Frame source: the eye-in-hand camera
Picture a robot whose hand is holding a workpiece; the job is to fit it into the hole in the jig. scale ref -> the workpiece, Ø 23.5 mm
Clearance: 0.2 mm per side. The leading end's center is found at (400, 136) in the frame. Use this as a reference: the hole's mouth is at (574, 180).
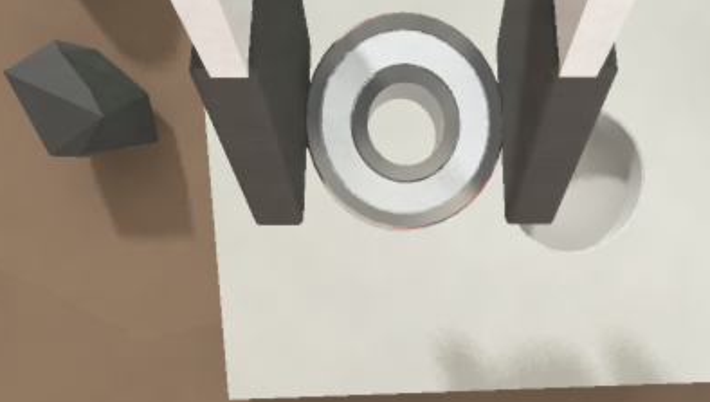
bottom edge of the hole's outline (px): (571, 251)
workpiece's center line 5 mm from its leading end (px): (404, 128)
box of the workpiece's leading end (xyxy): [308, 35, 490, 230]

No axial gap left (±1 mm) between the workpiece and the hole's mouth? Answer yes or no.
no
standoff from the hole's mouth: 28 mm
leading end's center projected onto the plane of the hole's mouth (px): (401, 180)

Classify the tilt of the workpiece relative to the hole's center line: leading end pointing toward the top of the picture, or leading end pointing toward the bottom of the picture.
up

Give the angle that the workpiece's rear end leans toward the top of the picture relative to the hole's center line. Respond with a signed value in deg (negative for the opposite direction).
-5

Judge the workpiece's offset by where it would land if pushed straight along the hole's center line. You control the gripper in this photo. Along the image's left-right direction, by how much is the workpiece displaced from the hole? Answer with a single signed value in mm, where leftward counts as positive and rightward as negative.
+30 mm

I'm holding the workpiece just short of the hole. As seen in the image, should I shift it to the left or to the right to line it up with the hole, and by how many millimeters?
To the right, 30 mm
